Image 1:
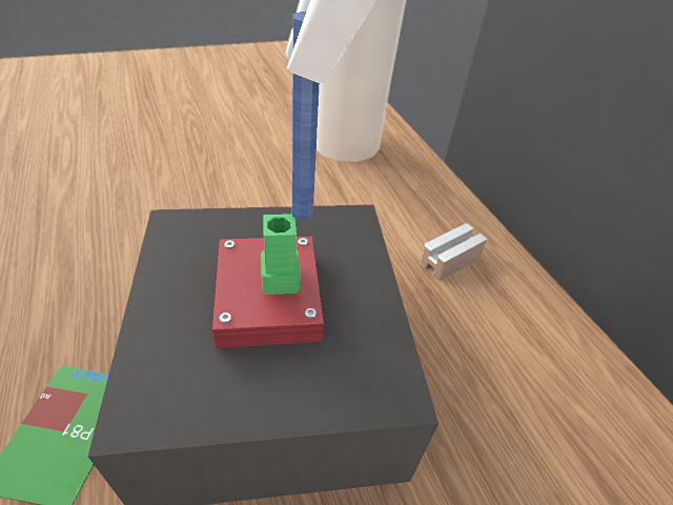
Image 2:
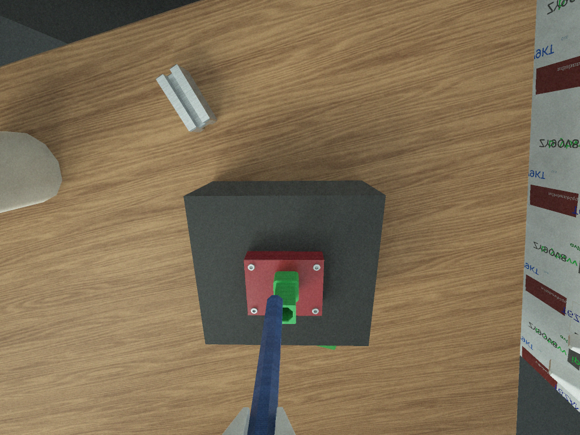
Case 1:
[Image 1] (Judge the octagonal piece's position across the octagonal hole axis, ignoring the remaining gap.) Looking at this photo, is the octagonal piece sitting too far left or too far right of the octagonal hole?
It's sitting too far right.

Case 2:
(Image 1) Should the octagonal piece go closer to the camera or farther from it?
Closer

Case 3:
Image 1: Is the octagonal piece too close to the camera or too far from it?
Too far
